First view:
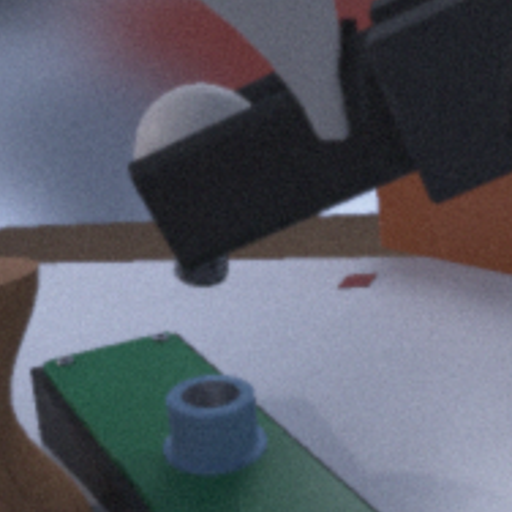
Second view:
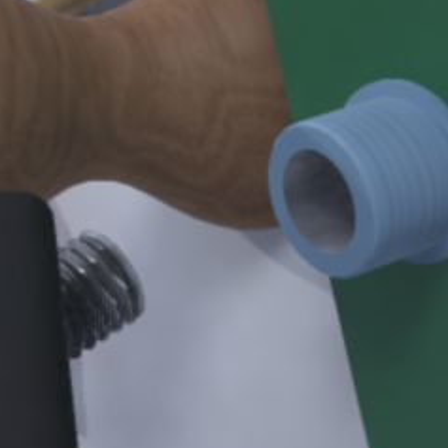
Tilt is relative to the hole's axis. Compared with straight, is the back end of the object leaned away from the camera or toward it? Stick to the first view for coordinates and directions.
Toward the camera

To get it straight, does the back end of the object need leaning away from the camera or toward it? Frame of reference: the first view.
Away from the camera

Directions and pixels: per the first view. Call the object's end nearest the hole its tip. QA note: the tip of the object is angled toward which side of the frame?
Left

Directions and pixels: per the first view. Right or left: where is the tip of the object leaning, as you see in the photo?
left

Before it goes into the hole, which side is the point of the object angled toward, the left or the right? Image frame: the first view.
It's angled toward the left.
